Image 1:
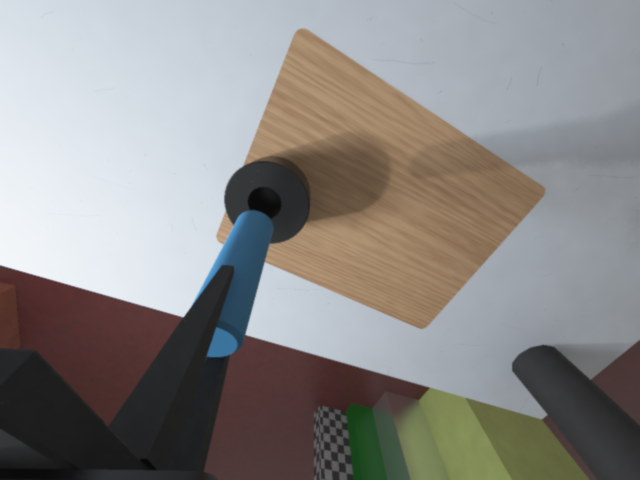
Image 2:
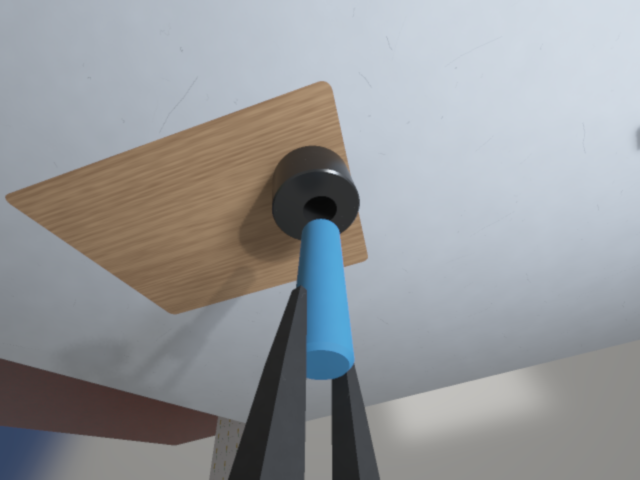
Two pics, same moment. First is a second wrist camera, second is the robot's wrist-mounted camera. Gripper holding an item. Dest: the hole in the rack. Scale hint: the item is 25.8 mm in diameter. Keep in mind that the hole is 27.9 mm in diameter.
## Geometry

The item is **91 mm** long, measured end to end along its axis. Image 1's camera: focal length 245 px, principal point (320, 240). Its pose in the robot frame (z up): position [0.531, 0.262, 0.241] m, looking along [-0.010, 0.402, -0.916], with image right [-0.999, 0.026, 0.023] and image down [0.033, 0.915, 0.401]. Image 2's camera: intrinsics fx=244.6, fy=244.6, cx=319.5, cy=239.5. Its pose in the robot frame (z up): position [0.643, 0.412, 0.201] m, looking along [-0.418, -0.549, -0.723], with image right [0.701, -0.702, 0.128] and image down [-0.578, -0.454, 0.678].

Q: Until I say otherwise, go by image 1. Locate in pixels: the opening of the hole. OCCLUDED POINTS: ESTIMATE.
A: (264, 203)
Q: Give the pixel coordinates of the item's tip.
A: (255, 225)
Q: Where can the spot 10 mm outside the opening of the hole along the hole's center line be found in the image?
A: (262, 206)
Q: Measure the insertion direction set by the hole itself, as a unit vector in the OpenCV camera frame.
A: [-0.02, -0.40, 0.92]
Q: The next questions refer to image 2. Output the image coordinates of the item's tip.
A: (320, 234)
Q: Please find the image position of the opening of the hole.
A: (320, 210)
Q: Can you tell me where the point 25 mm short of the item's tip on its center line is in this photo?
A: (320, 256)
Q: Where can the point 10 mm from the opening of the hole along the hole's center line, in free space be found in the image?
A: (321, 218)
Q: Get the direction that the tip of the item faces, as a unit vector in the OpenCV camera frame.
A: [0.00, -0.57, 0.82]
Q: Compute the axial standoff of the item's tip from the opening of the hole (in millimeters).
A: 33.9
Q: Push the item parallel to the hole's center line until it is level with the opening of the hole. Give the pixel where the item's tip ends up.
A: (315, 205)
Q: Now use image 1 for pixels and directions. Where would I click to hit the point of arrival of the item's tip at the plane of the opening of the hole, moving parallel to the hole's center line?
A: (264, 211)
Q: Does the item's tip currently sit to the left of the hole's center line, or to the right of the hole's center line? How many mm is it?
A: 0.8 mm left
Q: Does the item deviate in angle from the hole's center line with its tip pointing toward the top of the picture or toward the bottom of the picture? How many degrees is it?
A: 11° up
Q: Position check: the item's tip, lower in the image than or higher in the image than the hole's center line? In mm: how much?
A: 6.6 mm lower
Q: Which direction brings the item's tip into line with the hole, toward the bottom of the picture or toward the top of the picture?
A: Up
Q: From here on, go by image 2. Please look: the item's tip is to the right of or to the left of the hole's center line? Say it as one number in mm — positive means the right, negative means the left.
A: -3.0
